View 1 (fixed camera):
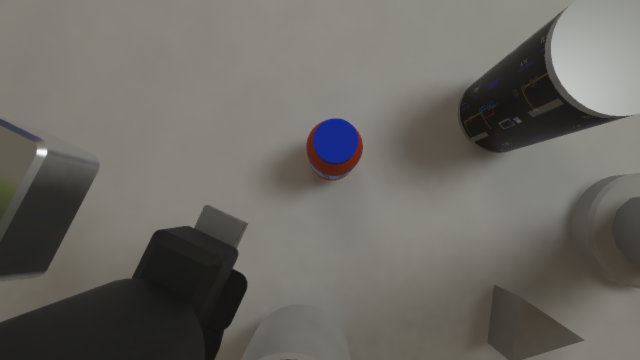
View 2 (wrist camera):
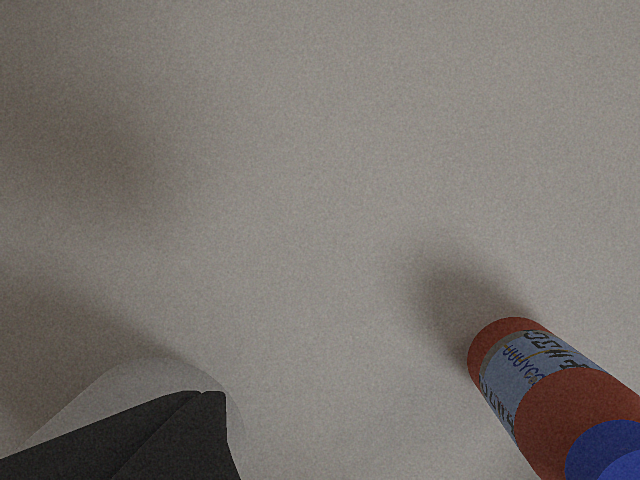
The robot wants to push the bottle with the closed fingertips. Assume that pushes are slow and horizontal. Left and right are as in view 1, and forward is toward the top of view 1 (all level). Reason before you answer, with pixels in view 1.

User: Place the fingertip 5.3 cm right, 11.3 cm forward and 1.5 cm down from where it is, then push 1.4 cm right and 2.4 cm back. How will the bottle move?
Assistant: Center of mass: [333, 151]
Path: [312, 99] to [334, 137]
The push is 7.3 cm up, and the edge of the base is 1.9 cm past the center of mass.
Tipping takes table friction over about 0.3, and most tables have more.
Answer: It starts to tip over.
